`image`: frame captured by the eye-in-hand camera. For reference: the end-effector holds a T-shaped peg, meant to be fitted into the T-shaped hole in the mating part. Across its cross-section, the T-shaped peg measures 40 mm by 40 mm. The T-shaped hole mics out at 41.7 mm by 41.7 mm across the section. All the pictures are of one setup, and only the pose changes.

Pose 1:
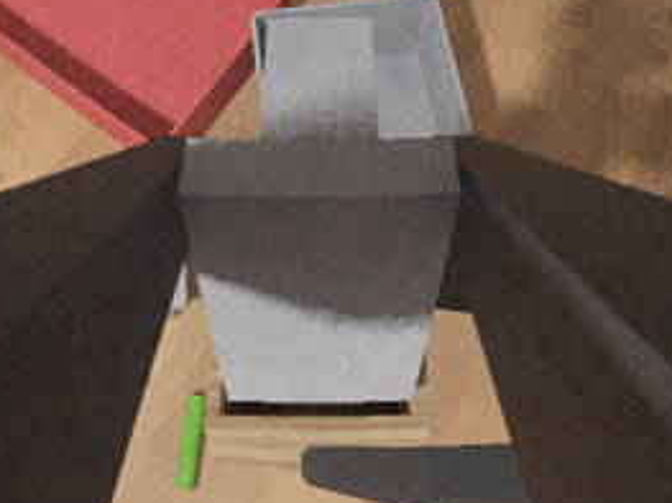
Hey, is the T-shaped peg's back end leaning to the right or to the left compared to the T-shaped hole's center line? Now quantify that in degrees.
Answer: 0.0°
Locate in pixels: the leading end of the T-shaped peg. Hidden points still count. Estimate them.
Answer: (319, 325)
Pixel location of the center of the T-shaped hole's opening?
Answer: (317, 334)

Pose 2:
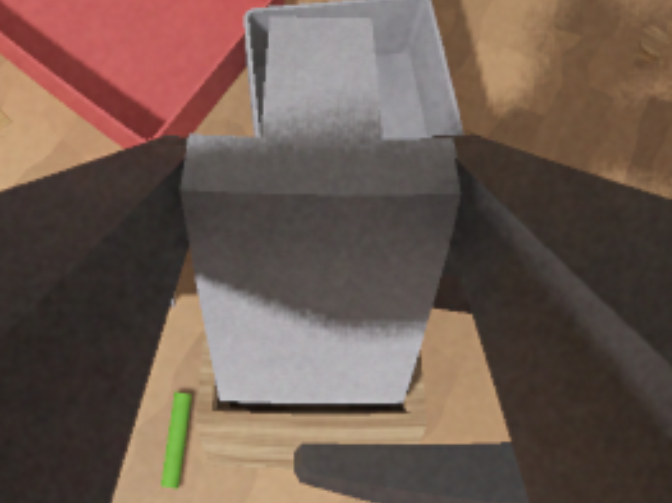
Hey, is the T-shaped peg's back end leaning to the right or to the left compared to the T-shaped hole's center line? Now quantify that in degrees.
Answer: 0.2° right
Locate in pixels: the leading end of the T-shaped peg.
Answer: (312, 327)
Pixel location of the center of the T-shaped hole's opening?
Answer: (311, 331)

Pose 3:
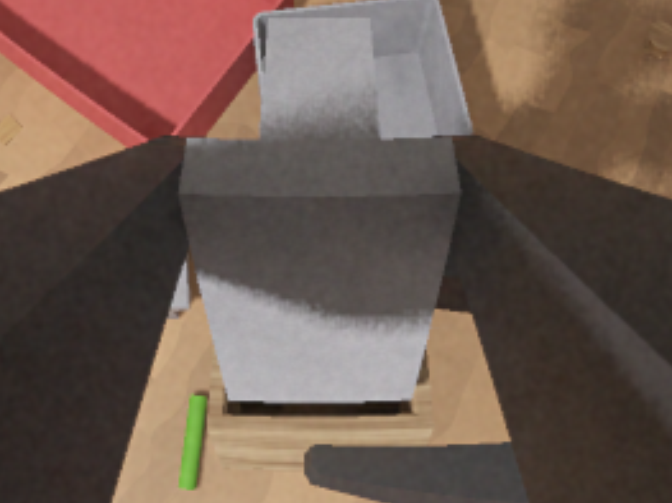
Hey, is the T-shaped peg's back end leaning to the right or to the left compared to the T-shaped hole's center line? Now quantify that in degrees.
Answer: 0.0°
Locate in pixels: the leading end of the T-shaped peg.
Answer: (319, 325)
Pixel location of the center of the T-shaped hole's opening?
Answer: (319, 335)

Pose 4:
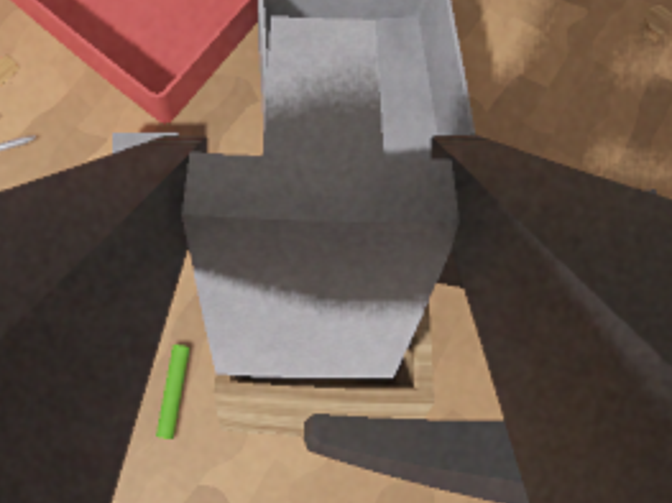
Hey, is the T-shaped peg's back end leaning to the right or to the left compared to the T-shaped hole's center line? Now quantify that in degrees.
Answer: 0.2° left
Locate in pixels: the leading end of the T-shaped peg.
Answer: (305, 300)
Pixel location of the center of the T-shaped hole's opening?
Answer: (327, 306)

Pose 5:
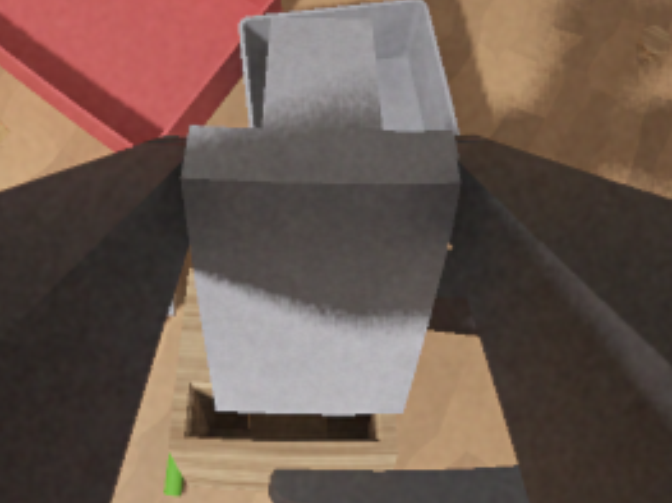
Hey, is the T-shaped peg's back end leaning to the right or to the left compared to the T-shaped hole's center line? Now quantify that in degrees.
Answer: 2.2° right
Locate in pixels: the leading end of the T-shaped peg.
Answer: (310, 338)
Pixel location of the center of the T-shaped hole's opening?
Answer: (284, 357)

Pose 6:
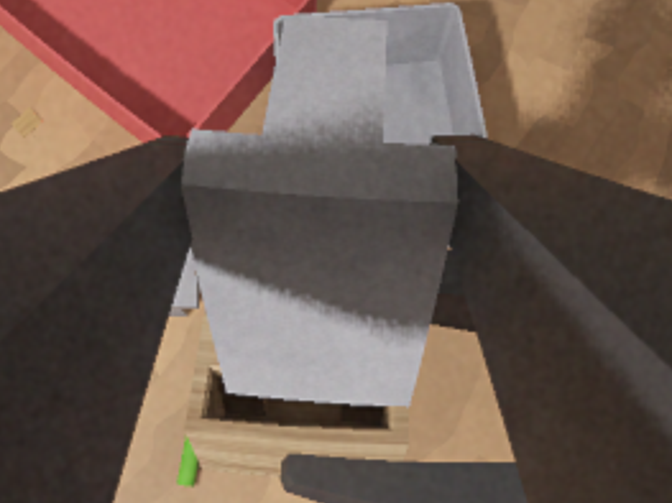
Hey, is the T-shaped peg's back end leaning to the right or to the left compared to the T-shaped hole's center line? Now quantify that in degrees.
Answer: 0.0°
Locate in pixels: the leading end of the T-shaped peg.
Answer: (325, 325)
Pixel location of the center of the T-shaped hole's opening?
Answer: (303, 345)

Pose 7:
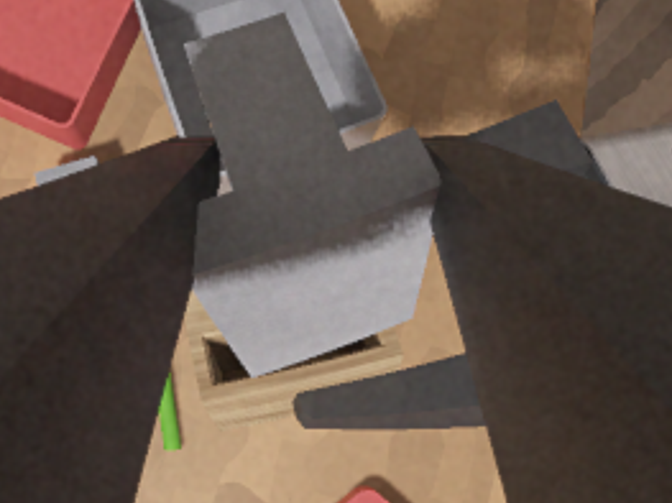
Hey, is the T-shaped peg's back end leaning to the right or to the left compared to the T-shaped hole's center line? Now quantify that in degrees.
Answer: 2.3° left
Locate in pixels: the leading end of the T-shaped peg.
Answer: (303, 276)
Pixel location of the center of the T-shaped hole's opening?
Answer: (279, 291)

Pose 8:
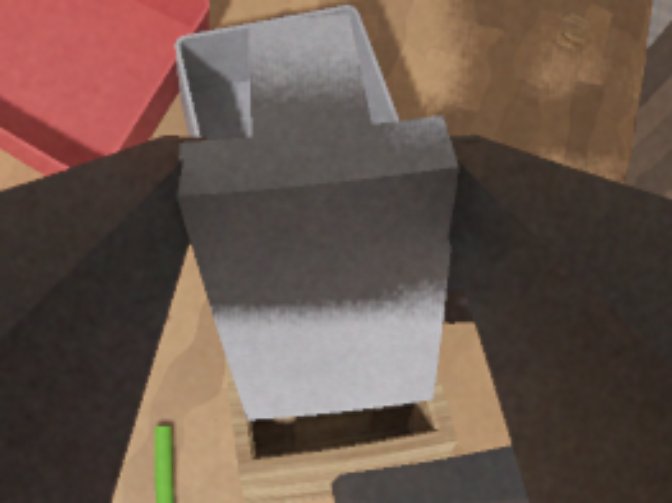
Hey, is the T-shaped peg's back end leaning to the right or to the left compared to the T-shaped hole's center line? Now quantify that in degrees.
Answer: 5.4° left
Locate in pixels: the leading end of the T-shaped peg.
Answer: (331, 336)
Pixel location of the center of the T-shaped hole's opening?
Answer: (331, 367)
